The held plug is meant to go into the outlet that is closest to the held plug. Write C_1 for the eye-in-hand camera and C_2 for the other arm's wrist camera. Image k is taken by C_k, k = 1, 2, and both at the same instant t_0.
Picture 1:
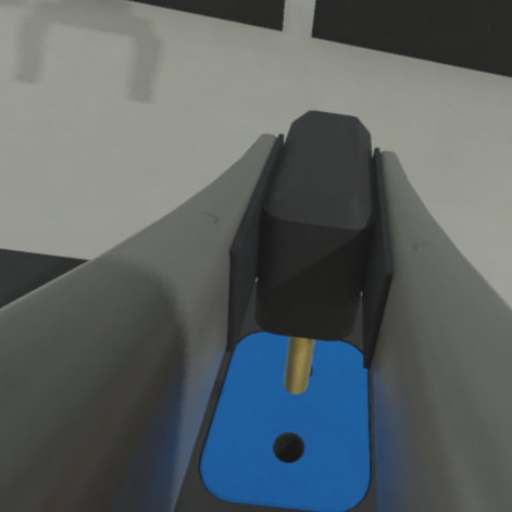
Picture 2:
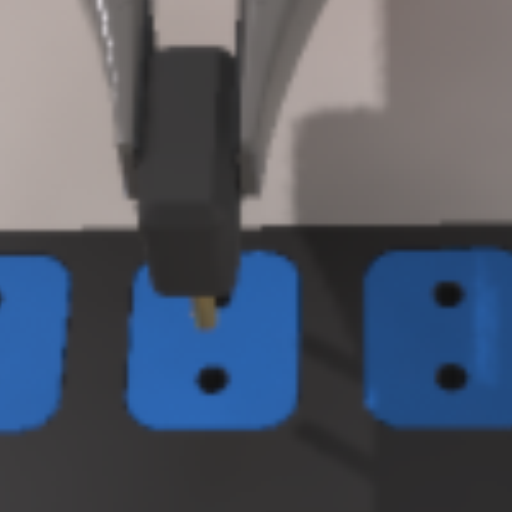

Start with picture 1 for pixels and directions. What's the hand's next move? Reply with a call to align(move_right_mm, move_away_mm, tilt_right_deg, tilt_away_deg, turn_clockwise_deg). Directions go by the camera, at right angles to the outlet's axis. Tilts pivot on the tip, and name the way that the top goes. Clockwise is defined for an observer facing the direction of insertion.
align(0.4, 0.5, 0, 0, 0)
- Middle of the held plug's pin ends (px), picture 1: [301, 345]
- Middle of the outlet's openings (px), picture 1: [294, 405]
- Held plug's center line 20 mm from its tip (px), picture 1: [312, 264]
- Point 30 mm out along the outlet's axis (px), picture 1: [309, 299]
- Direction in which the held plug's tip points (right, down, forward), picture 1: [-0.14, 0.88, 0.45]
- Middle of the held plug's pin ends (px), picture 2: [208, 279]
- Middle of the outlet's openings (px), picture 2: [214, 337]
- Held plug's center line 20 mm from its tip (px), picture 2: [198, 211]
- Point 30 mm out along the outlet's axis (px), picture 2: [200, 243]
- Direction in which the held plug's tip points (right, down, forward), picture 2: [0.04, 0.47, 0.88]
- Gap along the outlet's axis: 18 mm
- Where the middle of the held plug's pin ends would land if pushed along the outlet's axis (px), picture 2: [216, 335]
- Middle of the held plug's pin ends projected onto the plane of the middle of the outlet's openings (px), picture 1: [292, 407]
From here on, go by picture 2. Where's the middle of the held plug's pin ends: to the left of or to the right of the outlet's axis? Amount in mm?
0 mm
